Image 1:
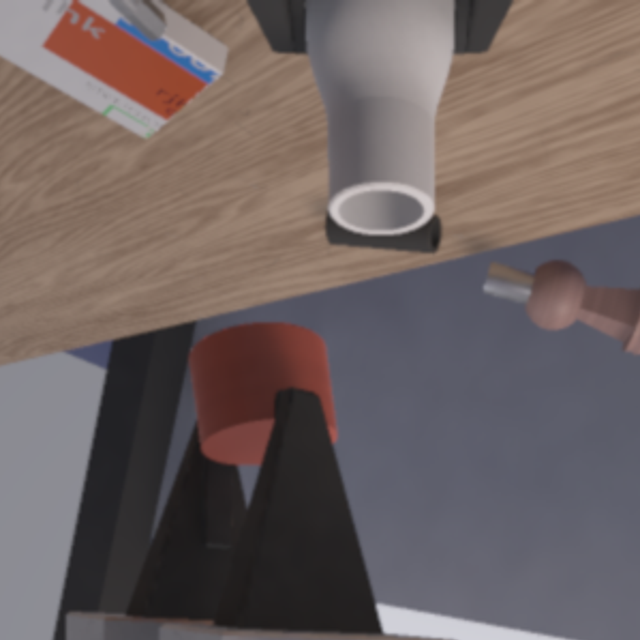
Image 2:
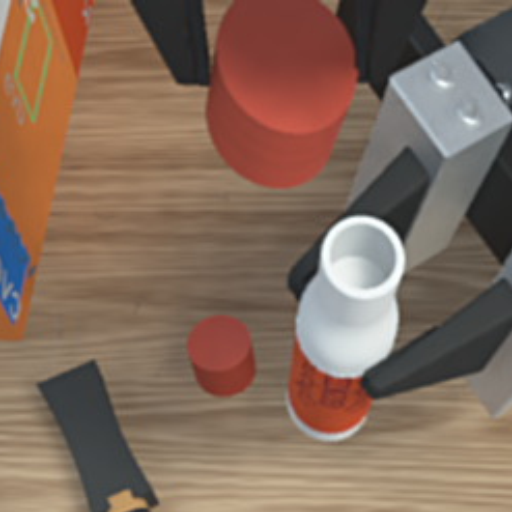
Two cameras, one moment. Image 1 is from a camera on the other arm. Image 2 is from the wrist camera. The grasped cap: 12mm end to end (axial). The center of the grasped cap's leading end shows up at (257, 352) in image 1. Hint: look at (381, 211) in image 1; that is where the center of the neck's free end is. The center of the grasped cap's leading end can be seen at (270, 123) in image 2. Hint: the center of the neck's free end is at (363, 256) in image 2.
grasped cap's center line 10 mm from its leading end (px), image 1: (268, 427)
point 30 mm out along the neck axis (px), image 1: (382, 459)
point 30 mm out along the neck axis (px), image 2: (397, 115)
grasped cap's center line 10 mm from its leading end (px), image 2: (284, 72)
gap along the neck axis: 14.8 mm
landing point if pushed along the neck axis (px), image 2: (266, 192)
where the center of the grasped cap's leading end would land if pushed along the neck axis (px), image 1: (254, 235)

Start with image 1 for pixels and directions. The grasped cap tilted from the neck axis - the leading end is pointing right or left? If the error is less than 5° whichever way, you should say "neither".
left

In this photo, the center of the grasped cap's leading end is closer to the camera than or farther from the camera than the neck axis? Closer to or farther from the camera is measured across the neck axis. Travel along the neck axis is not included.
farther

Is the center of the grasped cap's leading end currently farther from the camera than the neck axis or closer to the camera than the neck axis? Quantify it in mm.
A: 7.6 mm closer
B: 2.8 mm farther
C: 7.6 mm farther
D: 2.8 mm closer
C

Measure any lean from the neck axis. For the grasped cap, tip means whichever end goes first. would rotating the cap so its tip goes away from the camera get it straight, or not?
no
